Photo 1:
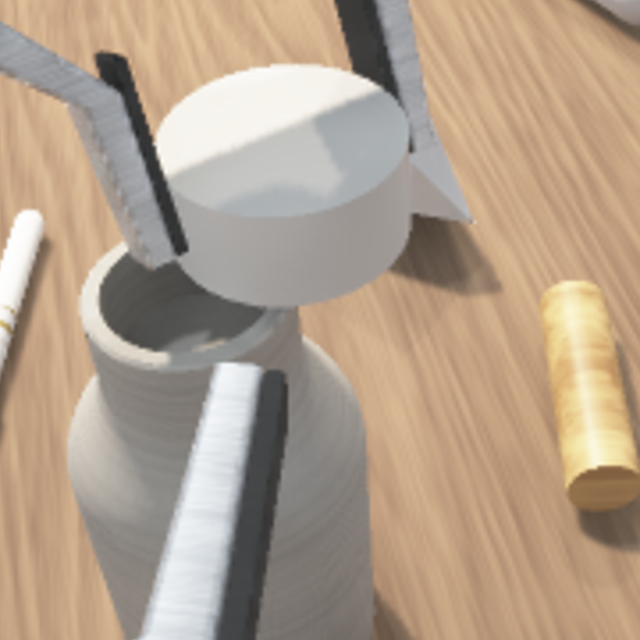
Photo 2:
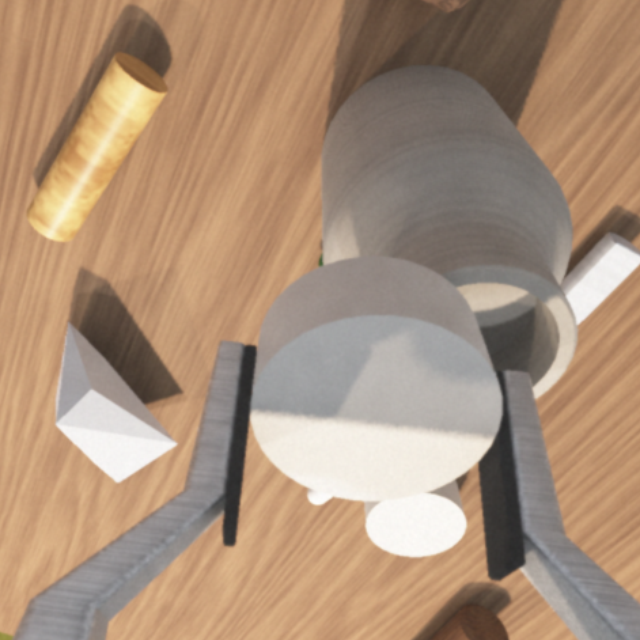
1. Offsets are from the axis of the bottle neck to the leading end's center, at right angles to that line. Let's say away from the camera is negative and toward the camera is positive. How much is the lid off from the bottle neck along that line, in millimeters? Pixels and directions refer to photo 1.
-8 mm
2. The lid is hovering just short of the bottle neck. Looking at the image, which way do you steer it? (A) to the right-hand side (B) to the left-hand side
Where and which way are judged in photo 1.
B
